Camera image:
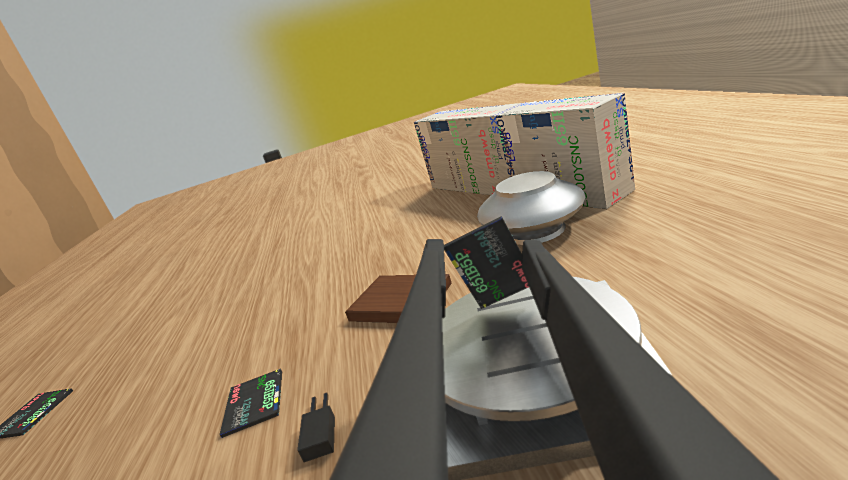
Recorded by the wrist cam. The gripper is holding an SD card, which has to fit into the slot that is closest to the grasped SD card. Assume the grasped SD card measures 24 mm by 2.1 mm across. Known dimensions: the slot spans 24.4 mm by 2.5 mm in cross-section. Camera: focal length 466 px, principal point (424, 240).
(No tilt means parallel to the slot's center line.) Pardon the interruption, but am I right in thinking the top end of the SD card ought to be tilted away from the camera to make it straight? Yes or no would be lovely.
Yes

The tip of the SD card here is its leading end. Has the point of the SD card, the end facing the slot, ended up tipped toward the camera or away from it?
Away from it

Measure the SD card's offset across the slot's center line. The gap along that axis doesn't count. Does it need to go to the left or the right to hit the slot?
left

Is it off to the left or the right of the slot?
right

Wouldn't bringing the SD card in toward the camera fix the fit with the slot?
No

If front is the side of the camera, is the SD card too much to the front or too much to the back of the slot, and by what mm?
Too much to the front, 3.3 mm.

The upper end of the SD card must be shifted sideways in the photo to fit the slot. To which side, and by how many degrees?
Right, 14°
